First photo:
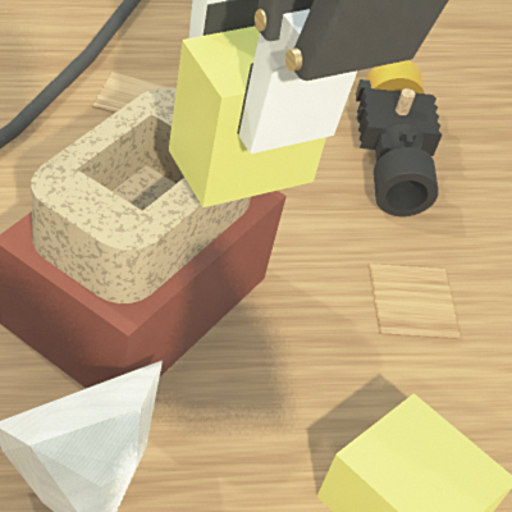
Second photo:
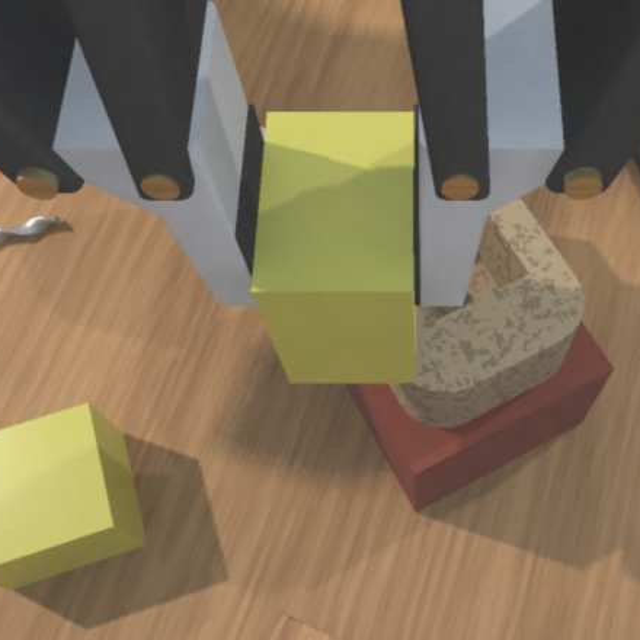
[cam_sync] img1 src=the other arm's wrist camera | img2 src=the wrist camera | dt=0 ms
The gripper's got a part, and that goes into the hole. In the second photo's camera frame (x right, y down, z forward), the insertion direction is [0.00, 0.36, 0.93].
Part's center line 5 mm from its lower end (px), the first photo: (242, 152)
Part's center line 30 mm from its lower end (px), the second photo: (340, 221)
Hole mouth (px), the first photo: (147, 160)
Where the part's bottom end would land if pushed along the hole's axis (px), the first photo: (236, 185)
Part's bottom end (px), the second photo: (355, 305)
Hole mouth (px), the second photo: (440, 238)
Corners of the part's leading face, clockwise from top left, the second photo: (299, 234), (415, 234), (415, 382), (290, 383)
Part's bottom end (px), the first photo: (240, 165)
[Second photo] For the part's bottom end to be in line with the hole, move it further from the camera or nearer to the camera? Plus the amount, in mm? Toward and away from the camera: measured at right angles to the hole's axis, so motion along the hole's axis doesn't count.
Further, 19.8 mm
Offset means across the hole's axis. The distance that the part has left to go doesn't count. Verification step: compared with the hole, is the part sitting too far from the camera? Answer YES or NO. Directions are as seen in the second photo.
NO
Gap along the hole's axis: 7.5 mm
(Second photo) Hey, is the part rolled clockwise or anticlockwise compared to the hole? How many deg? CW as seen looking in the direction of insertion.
Clockwise, 29°
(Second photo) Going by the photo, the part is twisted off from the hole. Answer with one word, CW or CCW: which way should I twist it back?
CCW
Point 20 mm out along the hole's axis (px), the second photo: (443, 182)
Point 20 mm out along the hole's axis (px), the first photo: (152, 106)
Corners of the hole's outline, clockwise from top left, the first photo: (76, 169), (151, 114), (216, 152), (142, 211)
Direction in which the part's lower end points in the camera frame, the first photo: [-0.03, 0.61, 0.79]
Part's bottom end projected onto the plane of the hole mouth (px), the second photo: (358, 322)
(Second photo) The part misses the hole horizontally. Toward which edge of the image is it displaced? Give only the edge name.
left
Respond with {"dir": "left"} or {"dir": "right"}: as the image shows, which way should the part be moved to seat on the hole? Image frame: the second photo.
{"dir": "right"}
